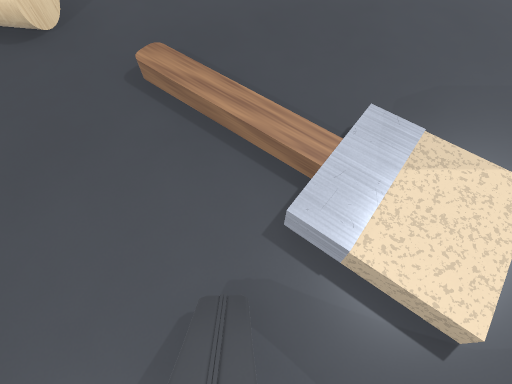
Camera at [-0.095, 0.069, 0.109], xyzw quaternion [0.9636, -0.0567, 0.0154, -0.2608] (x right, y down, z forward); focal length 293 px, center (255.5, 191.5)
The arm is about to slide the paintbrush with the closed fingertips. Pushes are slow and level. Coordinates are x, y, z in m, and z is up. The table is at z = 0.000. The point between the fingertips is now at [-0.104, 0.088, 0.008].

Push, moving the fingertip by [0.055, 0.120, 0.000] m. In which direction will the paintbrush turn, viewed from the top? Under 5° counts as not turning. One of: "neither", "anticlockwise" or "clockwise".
clockwise

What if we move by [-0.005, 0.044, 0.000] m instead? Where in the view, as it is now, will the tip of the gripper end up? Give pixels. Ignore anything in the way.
[205, 188]

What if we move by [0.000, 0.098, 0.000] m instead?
[211, 95]
